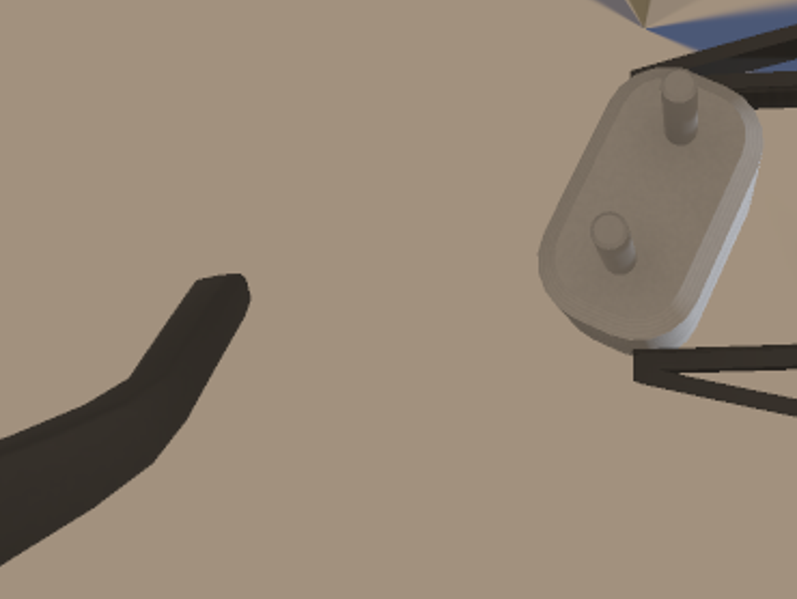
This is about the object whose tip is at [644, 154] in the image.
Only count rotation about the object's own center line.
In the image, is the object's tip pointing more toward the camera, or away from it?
toward
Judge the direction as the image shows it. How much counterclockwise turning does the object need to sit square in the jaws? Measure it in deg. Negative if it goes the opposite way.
+25.5
